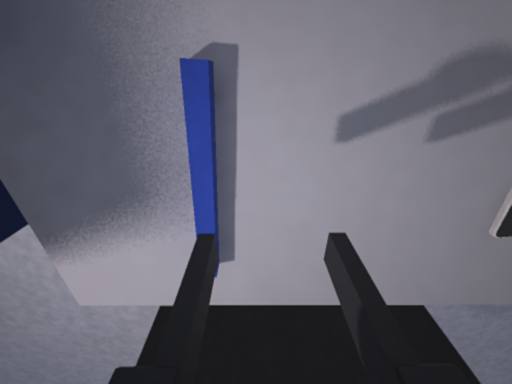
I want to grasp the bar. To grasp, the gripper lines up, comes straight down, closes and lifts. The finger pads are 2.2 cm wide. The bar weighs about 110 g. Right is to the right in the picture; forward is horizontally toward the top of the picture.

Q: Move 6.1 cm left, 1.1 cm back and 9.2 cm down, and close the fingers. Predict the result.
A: It's held firmly, and lifts cleanly.

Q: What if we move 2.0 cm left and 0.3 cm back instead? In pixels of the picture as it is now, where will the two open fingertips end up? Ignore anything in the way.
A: (186, 251) and (294, 250)

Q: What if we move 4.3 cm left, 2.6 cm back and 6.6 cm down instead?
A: (184, 218) and (256, 218)

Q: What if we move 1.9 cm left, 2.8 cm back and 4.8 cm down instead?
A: (206, 232) and (284, 232)

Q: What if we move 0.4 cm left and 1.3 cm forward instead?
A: (208, 231) and (322, 230)
